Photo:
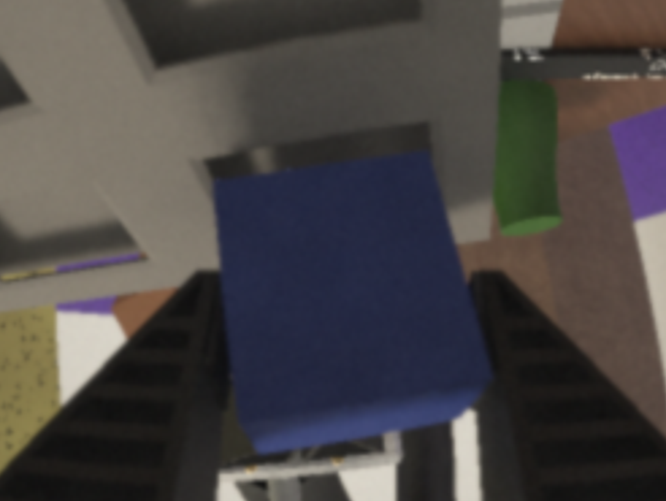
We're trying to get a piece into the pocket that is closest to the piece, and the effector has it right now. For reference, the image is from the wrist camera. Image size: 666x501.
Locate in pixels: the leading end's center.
(322, 205)
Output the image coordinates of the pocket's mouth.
(328, 193)
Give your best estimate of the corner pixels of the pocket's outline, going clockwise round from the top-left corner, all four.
(201, 163), (430, 124), (436, 218), (246, 248)
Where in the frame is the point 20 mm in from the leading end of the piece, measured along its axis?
(341, 302)
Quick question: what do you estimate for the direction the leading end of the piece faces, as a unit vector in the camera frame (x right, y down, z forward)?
[-0.18, -0.87, 0.46]
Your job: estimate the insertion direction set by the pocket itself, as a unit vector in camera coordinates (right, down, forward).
[-0.09, -0.84, 0.53]
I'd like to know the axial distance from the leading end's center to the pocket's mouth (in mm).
2.8 mm
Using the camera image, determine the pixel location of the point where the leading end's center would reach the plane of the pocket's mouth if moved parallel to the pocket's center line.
(321, 193)
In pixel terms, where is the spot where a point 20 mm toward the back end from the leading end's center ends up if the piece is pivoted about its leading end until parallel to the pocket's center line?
(330, 300)
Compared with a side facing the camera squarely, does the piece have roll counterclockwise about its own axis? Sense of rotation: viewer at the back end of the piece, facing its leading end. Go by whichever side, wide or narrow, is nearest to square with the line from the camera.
No
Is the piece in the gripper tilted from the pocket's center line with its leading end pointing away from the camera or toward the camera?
Toward
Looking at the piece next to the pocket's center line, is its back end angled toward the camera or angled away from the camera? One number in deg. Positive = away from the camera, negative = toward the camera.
4
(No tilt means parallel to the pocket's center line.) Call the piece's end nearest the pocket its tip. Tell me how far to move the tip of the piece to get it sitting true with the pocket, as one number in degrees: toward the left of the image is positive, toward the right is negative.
-5°
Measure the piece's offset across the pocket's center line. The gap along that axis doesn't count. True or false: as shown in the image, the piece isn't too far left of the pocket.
False
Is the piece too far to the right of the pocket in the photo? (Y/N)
N
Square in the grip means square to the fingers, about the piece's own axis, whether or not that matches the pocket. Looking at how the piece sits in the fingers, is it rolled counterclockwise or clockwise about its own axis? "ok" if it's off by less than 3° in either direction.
ok
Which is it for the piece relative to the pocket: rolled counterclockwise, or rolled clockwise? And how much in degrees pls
Clockwise, 9°
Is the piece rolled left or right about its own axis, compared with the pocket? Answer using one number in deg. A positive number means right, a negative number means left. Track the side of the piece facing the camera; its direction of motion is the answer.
9
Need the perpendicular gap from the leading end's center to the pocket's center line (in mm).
1.3 mm
